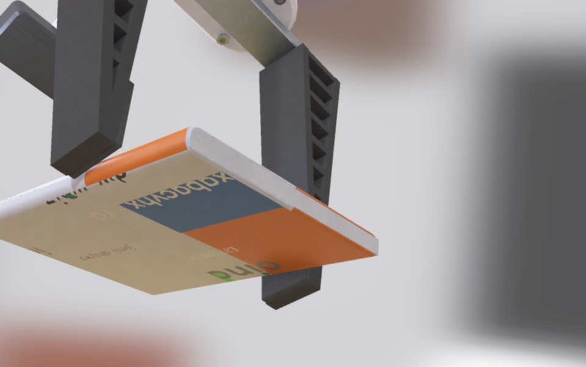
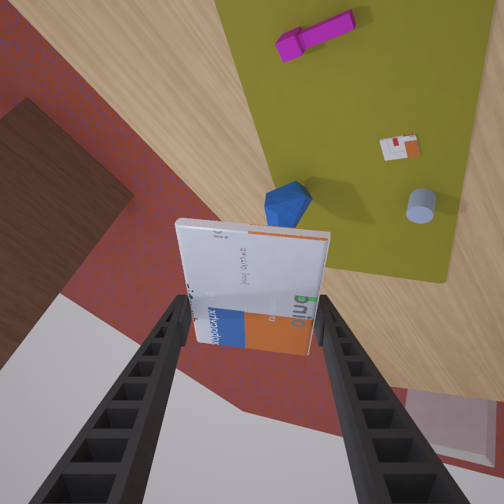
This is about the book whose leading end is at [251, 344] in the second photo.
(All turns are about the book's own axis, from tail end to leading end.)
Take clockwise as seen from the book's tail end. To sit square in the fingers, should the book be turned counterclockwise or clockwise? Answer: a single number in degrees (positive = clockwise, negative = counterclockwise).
-8
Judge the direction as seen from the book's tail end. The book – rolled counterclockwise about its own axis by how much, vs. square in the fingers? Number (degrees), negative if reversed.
-8
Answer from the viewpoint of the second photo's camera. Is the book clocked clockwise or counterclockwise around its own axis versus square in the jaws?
Clockwise
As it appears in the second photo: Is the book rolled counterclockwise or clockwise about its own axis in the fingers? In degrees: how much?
Clockwise, 8 degrees
